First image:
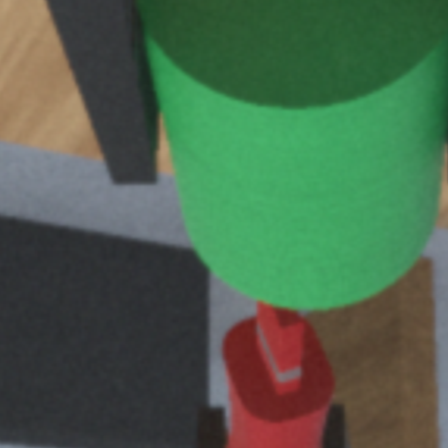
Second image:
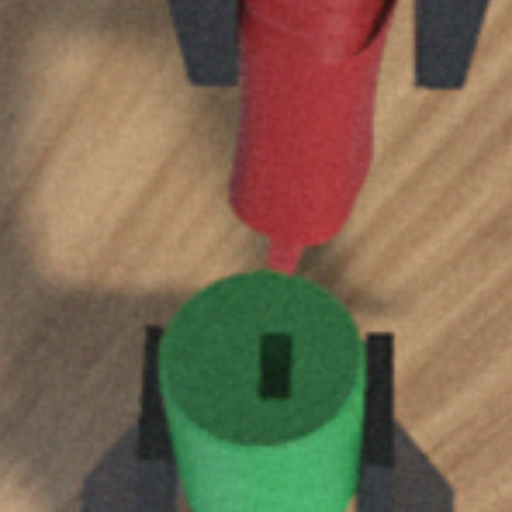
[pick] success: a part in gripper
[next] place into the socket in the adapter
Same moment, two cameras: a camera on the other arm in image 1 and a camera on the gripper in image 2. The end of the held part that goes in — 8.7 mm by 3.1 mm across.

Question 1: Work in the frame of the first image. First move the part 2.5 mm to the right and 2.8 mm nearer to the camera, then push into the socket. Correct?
No. Tilt the part's tail end 4.2° to the right and 4.9° further from the camera, pivoting on its tip. Twist it 20.7° anticlockwise, as seen from its tail end. Then make that move, and guide it straight in.
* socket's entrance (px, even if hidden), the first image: (293, 205)
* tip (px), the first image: (280, 298)
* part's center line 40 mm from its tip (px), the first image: (275, 439)
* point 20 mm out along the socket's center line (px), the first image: (300, 290)
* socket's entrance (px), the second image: (275, 364)
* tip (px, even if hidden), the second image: (292, 241)
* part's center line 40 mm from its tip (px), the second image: (313, 55)
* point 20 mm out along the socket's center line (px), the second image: (271, 290)
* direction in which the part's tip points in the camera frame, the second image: [-0.05, 0.34, 0.94]
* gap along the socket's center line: 27.2 mm
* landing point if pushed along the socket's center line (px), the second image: (296, 347)
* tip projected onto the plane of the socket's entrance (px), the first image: (268, 184)
